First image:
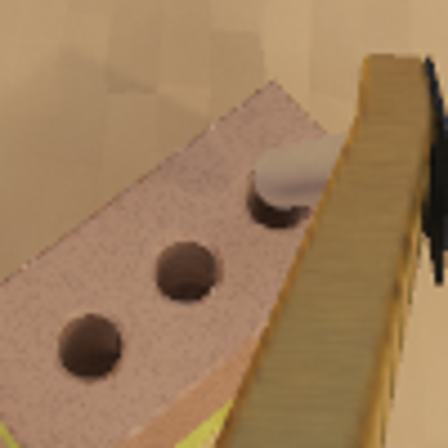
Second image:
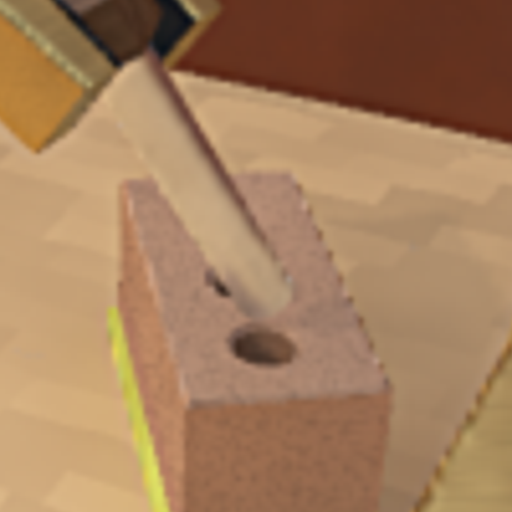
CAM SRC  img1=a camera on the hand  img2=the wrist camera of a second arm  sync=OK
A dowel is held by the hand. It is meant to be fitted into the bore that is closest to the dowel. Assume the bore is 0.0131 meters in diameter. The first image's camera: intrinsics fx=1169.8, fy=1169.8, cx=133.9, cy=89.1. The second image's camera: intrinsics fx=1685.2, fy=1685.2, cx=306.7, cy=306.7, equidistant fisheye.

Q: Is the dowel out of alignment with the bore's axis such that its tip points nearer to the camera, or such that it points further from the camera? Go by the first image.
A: Further
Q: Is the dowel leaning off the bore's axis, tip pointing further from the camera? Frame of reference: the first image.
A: Yes
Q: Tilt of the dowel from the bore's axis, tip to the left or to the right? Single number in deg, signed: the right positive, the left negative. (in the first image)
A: -26
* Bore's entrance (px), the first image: (277, 197)
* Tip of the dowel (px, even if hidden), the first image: (279, 177)
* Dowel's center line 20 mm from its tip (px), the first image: (328, 169)
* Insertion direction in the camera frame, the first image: [0.08, 0.46, 0.89]
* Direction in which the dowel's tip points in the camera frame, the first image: [-0.33, 0.14, 0.93]
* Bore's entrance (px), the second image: (265, 343)
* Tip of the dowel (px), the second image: (267, 297)
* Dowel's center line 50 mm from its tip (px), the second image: (158, 121)
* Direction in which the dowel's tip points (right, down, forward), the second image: [0.37, 0.62, 0.69]
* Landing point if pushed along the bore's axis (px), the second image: (263, 343)
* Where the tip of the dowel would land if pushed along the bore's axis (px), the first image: (278, 198)
